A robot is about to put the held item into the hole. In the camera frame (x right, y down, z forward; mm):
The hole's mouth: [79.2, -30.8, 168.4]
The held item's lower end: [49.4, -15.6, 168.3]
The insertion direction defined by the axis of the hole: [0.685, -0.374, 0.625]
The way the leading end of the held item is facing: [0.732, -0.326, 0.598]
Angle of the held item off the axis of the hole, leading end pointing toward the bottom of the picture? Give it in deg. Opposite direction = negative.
+2
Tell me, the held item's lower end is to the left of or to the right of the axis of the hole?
left
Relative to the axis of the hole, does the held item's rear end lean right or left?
left
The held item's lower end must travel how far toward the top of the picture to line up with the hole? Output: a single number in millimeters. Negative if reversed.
+12.9
